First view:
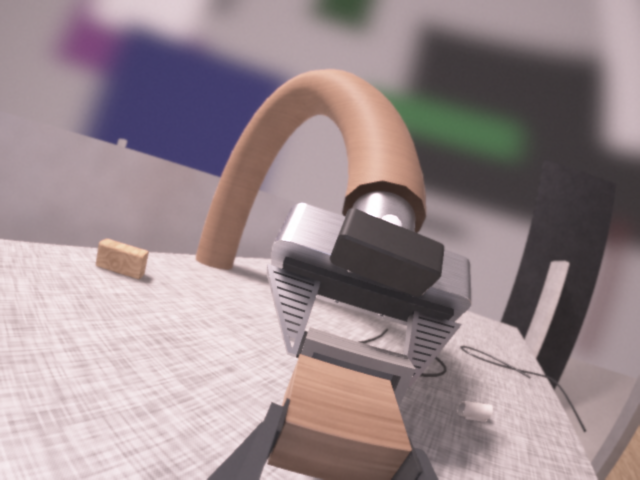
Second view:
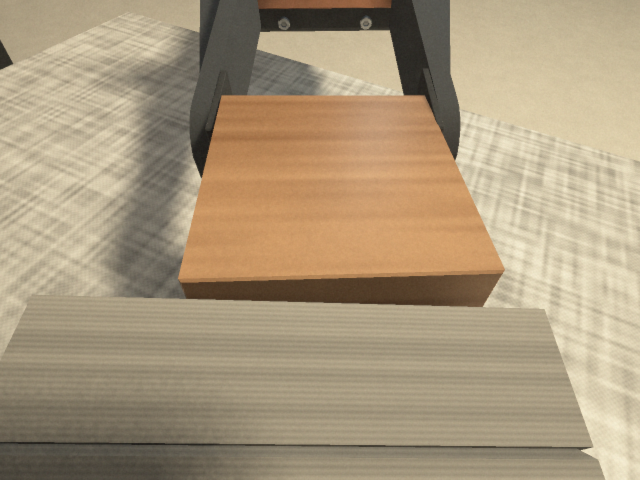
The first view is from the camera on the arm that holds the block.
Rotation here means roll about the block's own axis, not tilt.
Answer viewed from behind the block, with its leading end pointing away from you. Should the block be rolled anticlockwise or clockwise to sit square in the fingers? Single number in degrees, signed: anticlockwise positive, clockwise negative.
-2
